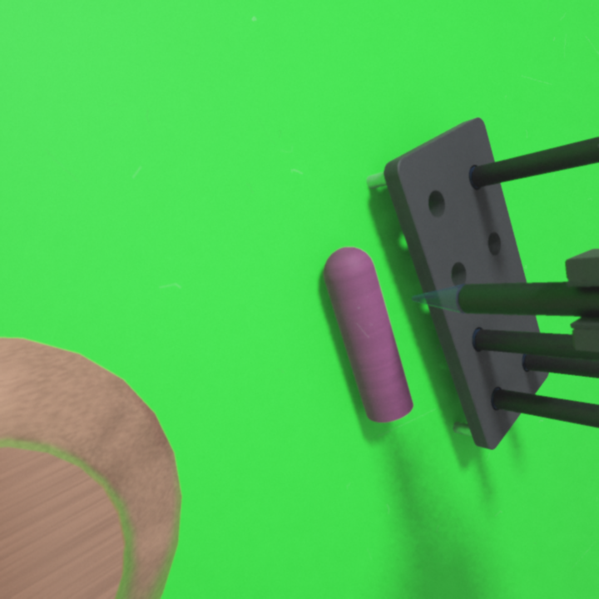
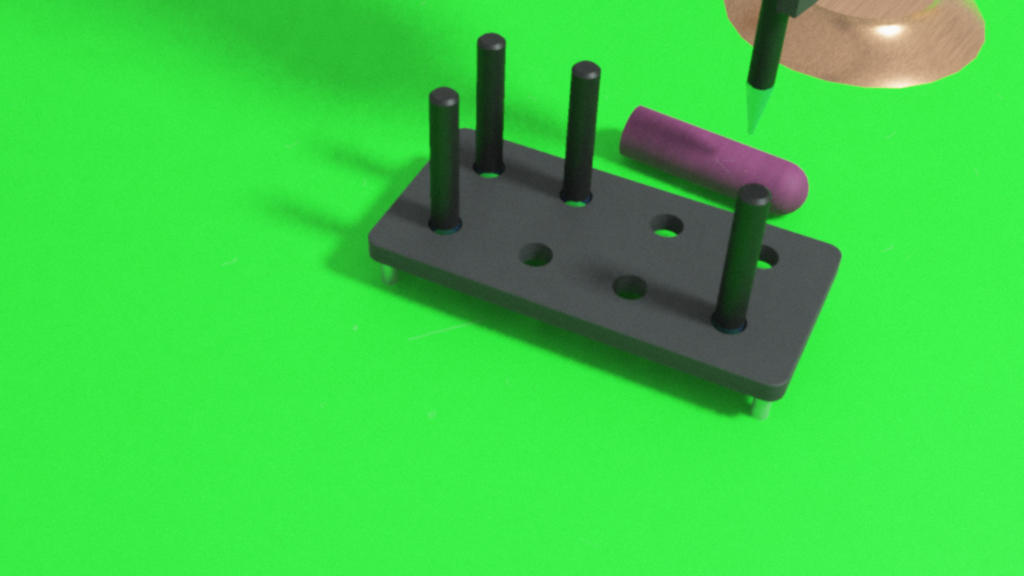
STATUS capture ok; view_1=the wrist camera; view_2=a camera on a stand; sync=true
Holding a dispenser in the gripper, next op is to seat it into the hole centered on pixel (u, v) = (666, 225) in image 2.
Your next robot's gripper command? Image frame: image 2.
Shift the dispenser 19.7 mm left and 36.0 mm toward the camera. Then slide it straight in.
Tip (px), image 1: (413, 298)
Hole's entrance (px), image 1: (458, 274)
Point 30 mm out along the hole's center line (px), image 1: (538, 271)
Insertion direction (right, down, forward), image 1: [-0.61, 0.00, 0.79]
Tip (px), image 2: (750, 133)
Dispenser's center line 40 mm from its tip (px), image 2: (773, 20)
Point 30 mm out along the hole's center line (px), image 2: (678, 144)
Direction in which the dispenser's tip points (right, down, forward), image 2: [-0.04, 0.72, 0.70]
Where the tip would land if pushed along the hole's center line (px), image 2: (745, 159)
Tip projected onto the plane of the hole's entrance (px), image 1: (388, 298)
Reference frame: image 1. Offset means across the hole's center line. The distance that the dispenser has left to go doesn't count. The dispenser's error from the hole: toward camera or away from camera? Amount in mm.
Toward camera, 40.2 mm.
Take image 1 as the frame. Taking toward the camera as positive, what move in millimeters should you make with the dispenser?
-40.2 mm
